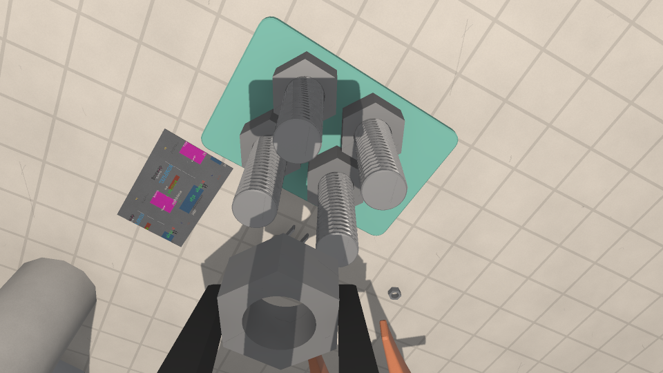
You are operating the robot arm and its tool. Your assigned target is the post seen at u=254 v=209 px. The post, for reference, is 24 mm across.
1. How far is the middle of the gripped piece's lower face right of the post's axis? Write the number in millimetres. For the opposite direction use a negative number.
18.9

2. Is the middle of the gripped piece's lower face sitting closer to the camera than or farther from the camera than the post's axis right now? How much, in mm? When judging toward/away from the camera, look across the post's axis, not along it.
closer, 15.6 mm
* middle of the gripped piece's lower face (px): [284, 282]
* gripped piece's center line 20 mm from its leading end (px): [279, 323]
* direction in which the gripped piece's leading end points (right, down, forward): [0.00, -0.49, 0.87]
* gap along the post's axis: 66.8 mm
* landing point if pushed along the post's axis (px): [296, 191]
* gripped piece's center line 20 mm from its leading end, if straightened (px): [279, 323]
